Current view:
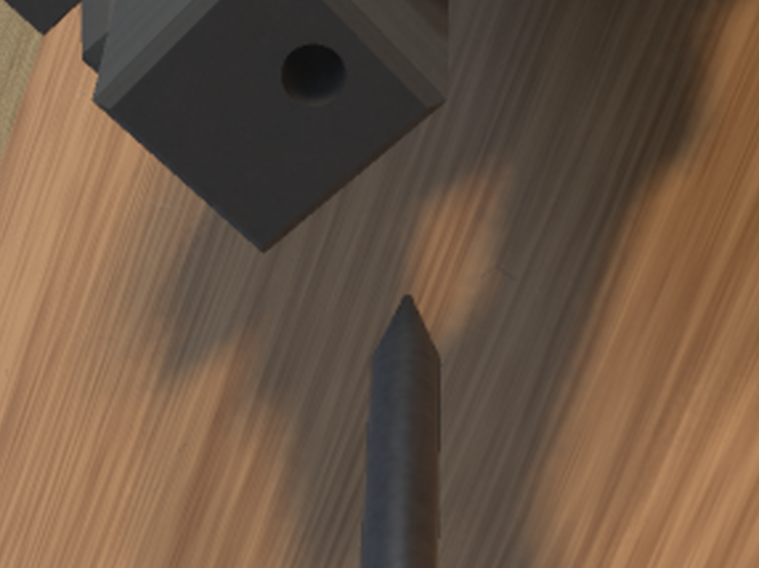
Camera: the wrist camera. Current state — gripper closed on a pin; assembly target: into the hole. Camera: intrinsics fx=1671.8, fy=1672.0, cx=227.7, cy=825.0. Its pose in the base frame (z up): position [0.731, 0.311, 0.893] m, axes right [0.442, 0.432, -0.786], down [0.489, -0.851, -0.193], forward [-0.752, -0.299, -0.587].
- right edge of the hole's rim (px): (346, 76)

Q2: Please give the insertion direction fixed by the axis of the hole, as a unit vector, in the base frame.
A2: [-0.80, 0.55, -0.25]
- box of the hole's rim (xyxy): [281, 44, 346, 105]
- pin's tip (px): (407, 298)
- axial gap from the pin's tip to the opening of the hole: 29.3 mm
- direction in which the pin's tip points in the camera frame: [0.08, -0.81, 0.58]
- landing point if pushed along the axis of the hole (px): (414, 99)
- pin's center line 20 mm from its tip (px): (401, 466)

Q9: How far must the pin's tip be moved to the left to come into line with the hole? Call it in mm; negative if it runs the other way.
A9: +9.4

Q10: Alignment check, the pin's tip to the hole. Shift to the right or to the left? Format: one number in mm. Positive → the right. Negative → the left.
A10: -9.4

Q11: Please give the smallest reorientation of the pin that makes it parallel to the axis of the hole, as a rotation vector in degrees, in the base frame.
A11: [0, 0, 0]

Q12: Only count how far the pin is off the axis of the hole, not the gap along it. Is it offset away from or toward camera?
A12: Away

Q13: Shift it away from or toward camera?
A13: Toward
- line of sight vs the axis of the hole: 30°

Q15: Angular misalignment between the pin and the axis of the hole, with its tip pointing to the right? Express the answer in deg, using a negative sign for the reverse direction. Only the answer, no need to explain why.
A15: 0
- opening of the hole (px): (313, 75)
